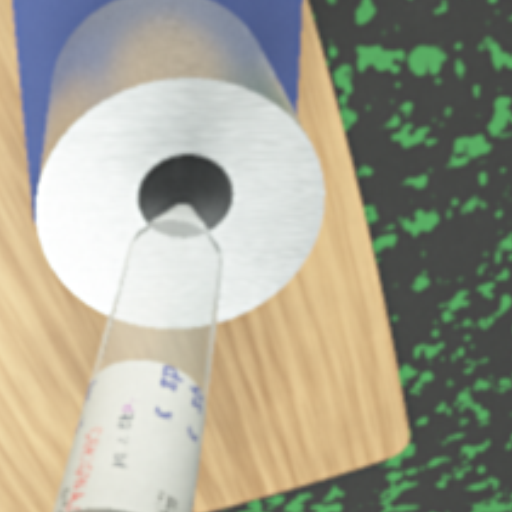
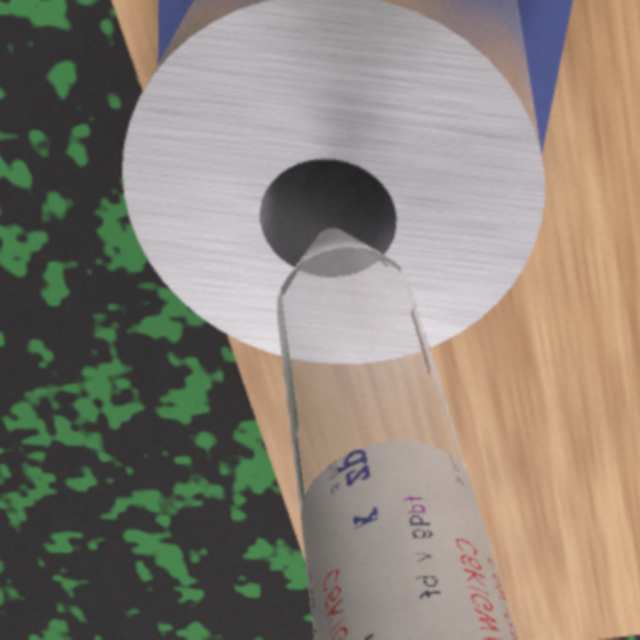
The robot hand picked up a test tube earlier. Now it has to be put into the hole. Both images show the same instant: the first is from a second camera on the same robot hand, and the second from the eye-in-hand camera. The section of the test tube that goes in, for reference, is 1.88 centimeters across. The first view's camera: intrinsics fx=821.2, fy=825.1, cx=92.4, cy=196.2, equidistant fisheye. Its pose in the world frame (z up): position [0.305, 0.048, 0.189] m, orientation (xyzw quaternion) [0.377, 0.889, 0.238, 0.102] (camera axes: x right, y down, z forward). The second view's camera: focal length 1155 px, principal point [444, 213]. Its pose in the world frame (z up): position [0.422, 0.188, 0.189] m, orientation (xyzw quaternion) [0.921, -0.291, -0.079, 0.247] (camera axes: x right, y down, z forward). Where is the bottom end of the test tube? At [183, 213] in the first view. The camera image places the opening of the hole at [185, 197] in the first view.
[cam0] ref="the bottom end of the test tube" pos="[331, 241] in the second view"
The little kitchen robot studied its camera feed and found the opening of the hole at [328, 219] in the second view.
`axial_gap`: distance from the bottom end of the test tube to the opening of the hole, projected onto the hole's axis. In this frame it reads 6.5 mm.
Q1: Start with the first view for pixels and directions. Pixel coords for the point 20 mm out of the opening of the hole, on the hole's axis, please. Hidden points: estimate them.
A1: [195, 248]
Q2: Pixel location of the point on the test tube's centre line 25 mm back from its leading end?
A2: [169, 286]
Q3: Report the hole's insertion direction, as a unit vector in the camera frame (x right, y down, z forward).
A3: [0.00, -0.50, 0.87]
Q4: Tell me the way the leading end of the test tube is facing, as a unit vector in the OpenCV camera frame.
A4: [0.19, -0.52, 0.83]
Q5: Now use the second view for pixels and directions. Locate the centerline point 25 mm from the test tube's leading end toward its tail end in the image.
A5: [352, 340]
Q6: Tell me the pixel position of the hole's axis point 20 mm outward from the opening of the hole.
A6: [315, 292]
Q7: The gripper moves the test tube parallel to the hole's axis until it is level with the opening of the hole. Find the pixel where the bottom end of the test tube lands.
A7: [335, 219]
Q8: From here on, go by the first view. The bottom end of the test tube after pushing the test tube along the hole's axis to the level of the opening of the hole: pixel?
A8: [180, 198]
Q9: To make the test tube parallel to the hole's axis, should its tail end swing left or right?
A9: Right
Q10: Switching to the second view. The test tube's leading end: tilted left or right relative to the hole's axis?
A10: Left
